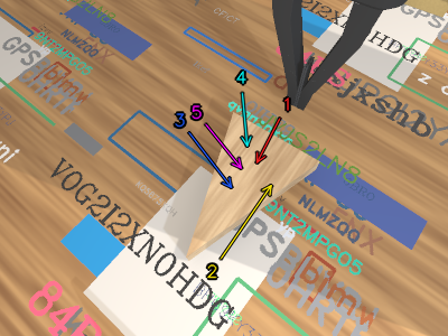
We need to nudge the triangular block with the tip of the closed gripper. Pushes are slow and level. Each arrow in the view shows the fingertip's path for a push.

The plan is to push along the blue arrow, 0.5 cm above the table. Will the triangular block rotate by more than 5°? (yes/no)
yes
